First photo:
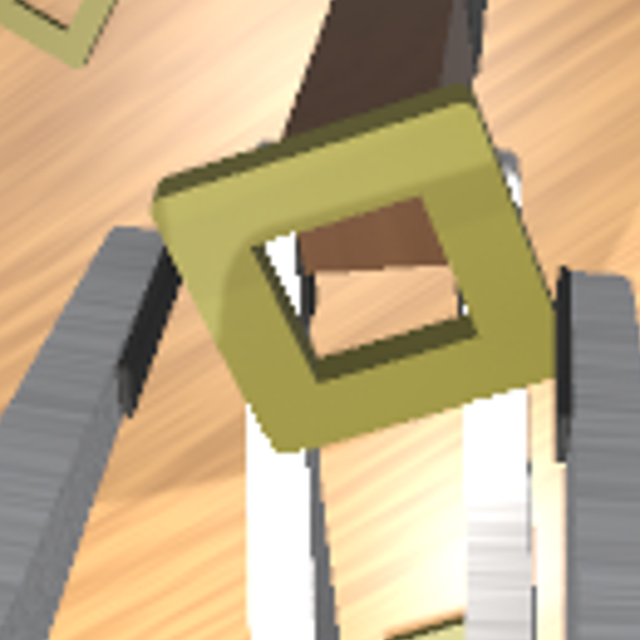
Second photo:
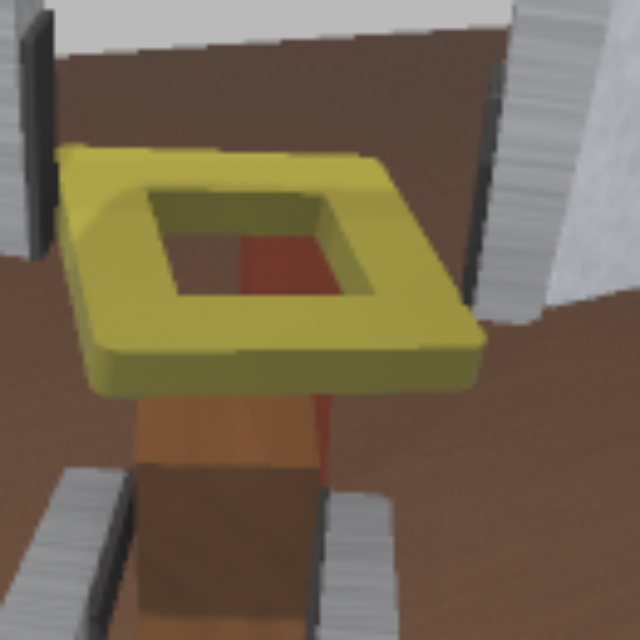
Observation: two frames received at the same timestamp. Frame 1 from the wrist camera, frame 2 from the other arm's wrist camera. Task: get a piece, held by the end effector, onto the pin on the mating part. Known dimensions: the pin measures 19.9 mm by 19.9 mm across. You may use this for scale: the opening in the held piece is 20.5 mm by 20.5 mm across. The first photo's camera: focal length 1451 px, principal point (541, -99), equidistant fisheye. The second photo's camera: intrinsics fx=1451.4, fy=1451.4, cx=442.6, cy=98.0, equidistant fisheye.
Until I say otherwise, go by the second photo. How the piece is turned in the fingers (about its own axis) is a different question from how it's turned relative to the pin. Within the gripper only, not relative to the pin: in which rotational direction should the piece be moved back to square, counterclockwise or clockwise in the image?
Clockwise
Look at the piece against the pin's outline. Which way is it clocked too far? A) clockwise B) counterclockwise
B
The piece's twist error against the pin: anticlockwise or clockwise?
The twist error is anticlockwise.
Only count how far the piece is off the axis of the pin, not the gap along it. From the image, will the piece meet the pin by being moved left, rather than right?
Yes
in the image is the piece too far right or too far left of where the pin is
too far right
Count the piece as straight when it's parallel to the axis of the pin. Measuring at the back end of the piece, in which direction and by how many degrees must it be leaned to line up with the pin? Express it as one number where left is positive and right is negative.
+6°
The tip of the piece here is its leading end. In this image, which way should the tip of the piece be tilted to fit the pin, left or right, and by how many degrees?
Right, 6 degrees
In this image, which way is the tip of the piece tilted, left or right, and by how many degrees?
Left, 6 degrees
